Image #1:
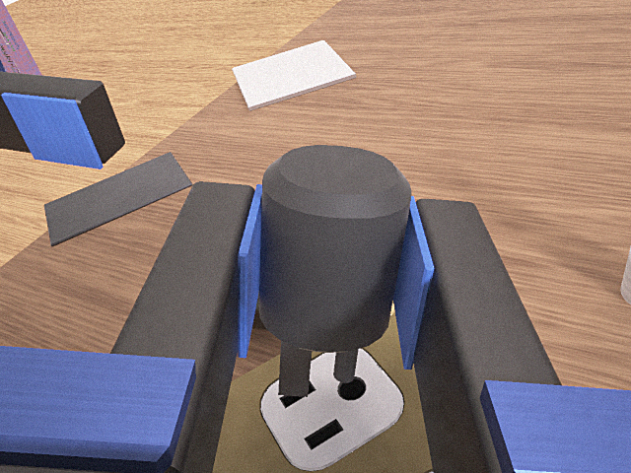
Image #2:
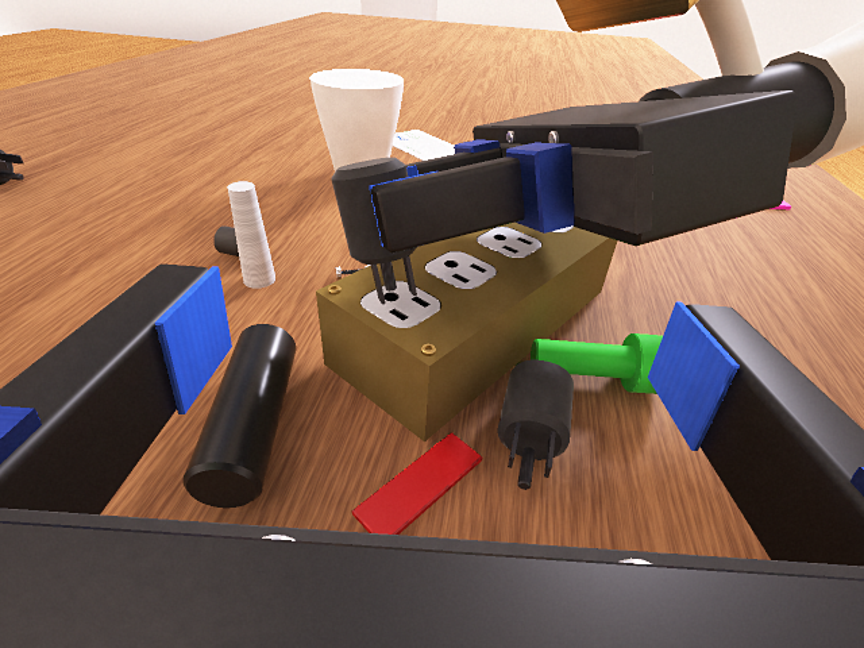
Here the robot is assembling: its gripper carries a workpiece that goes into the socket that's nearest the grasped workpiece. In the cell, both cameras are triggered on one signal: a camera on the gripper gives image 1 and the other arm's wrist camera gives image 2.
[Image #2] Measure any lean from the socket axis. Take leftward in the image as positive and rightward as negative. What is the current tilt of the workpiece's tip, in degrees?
-11.7°

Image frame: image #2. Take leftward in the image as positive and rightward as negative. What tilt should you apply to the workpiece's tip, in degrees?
11.7°

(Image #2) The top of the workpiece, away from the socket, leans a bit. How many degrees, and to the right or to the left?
11.7° to the left

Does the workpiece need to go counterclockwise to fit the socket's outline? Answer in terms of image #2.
Yes

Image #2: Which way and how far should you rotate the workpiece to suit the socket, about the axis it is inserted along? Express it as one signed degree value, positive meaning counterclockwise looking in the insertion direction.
+29.4°

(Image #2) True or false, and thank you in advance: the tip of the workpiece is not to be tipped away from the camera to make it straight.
False

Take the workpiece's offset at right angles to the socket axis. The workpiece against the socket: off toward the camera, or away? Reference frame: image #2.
toward the camera

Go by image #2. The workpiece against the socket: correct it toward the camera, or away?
away

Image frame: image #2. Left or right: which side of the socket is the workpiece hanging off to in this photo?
left

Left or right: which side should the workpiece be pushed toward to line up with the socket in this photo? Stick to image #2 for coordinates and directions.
right

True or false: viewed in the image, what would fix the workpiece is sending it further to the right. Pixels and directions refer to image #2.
True
